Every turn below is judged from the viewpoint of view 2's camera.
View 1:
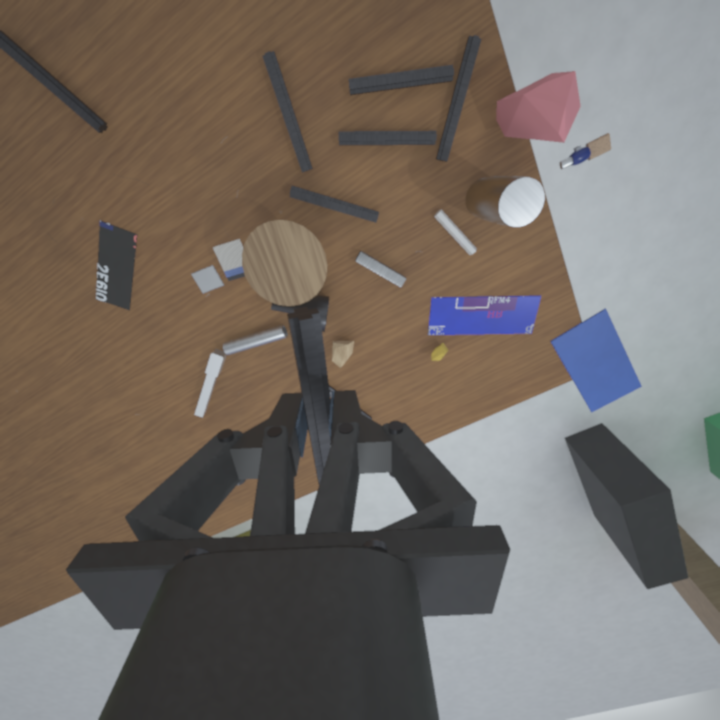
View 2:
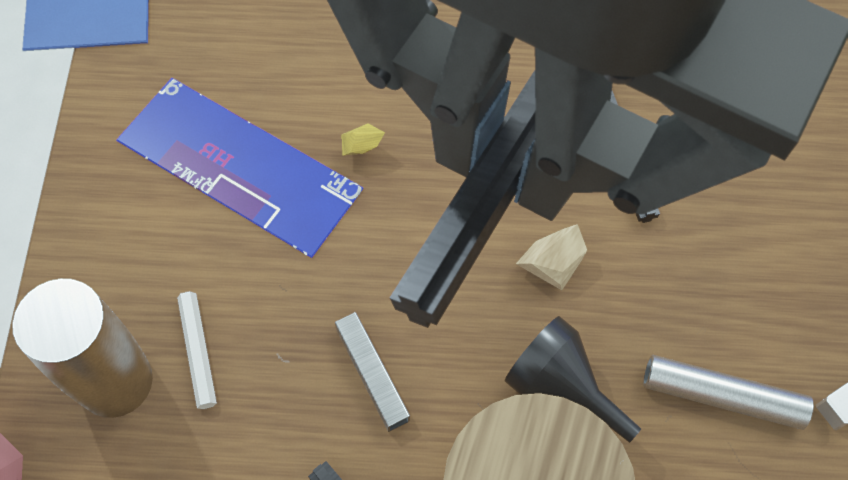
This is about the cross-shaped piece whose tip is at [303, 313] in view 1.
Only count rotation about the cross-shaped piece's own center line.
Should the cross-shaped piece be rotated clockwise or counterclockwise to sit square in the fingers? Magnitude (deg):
Clockwise, 19°

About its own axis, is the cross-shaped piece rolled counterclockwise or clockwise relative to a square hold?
Counterclockwise
